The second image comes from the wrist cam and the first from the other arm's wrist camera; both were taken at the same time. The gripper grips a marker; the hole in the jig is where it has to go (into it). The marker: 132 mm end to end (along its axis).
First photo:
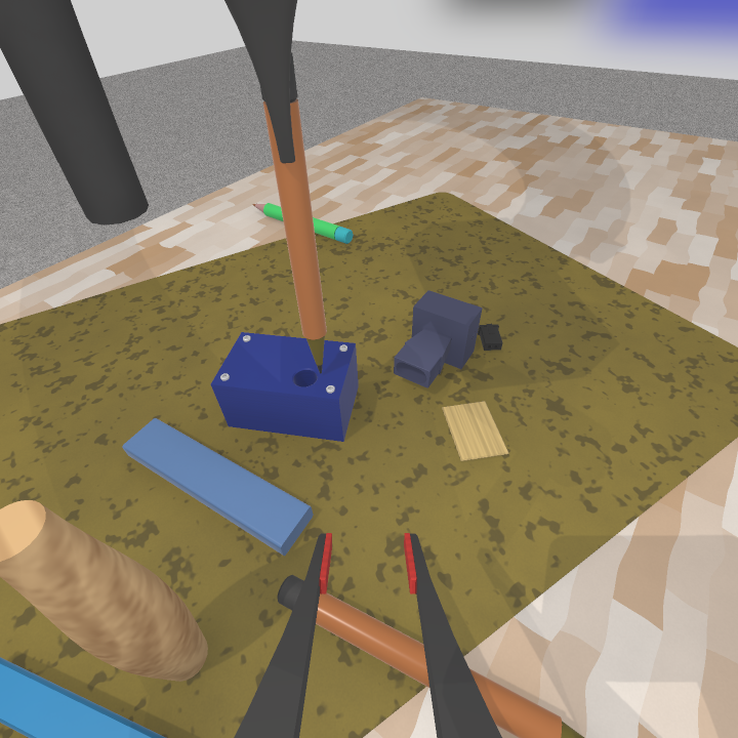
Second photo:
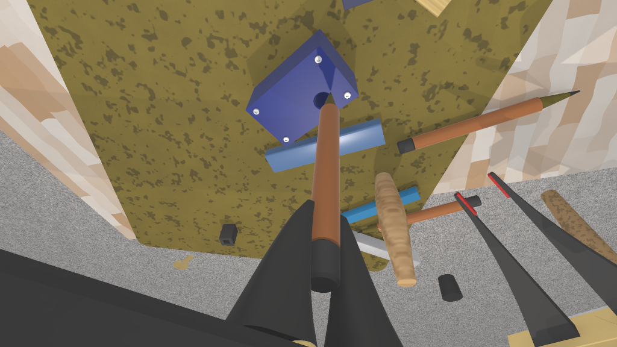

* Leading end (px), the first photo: (320, 372)
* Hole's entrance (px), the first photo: (305, 377)
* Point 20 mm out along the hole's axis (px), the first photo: (299, 348)
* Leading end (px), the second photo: (330, 93)
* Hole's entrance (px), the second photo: (323, 101)
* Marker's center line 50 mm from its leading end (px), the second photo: (328, 134)
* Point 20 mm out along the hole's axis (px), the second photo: (323, 116)
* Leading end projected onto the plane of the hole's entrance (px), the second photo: (330, 91)
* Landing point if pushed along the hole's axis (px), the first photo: (321, 375)
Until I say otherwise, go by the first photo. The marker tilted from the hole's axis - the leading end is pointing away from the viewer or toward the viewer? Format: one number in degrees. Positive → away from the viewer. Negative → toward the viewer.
-3
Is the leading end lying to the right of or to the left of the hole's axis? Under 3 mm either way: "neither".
Right
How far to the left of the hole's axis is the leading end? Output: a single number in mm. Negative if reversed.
-8.2
